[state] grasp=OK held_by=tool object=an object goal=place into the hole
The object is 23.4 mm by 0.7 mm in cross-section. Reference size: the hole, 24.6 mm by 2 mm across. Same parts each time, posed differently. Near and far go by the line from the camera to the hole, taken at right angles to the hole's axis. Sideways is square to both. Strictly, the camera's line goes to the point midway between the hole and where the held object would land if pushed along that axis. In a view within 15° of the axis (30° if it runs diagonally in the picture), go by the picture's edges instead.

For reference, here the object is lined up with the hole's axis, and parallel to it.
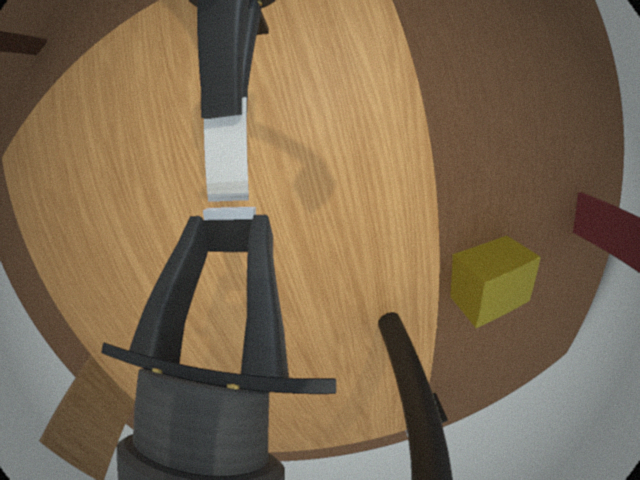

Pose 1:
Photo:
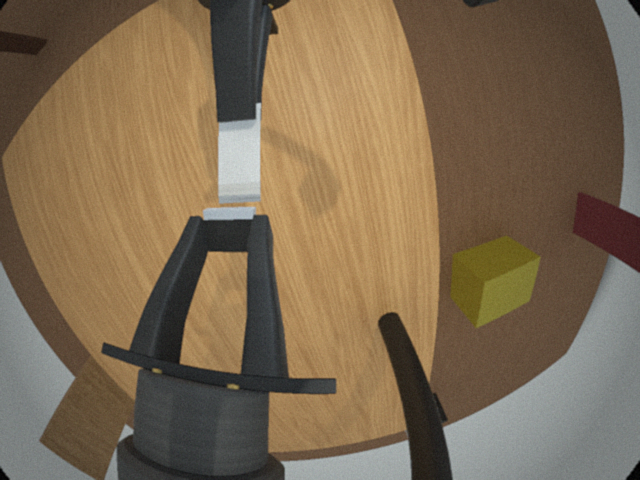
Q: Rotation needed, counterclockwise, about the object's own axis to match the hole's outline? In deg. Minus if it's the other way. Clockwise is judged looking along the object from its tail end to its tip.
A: 1

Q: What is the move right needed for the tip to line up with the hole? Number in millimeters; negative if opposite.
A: -5.9

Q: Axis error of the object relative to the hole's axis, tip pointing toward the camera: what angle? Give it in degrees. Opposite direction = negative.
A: 10
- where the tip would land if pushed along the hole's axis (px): (239, 208)
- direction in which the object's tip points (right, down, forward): [0.01, 0.98, 0.17]
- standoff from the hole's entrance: 3.2 mm
